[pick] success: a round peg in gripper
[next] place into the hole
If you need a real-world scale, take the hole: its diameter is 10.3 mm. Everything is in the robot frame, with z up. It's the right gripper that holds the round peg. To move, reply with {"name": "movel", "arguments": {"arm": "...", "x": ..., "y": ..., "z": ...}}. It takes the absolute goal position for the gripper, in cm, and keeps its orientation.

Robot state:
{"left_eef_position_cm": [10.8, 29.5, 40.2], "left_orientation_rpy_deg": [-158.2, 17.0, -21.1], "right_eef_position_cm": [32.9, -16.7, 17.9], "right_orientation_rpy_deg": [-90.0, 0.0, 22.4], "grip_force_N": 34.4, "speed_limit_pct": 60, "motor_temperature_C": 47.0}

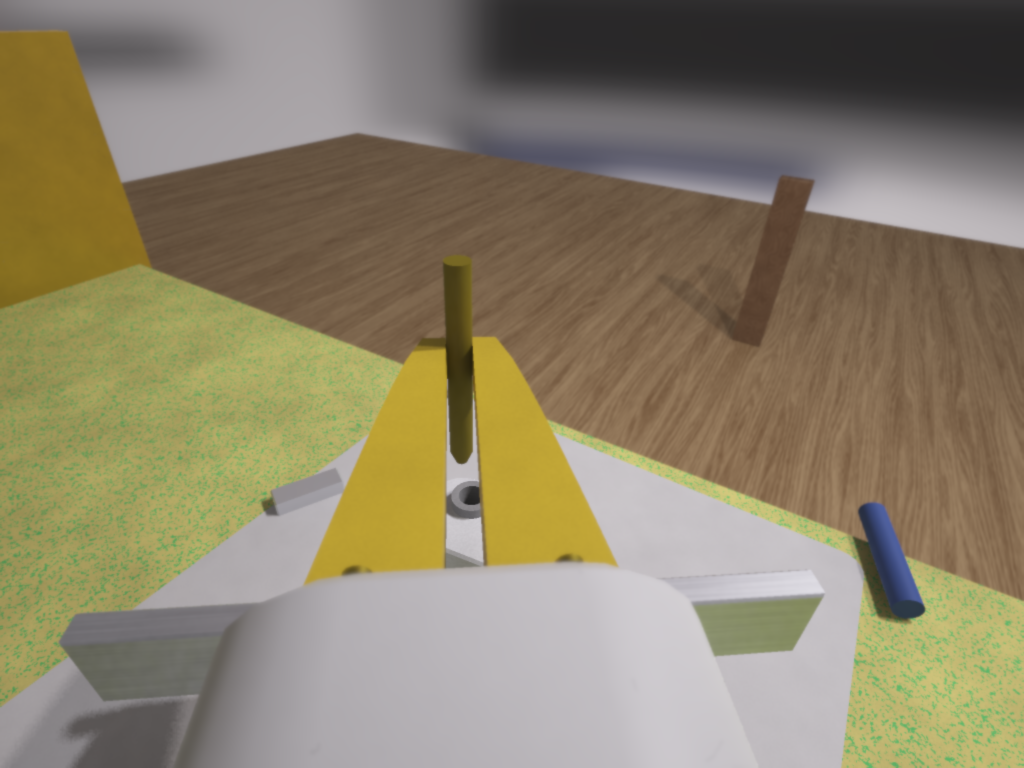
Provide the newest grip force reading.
34.4 N
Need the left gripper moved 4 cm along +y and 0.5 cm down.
{"name": "movel", "arguments": {"arm": "left", "x": 10.8, "y": 33.5, "z": 39.7}}
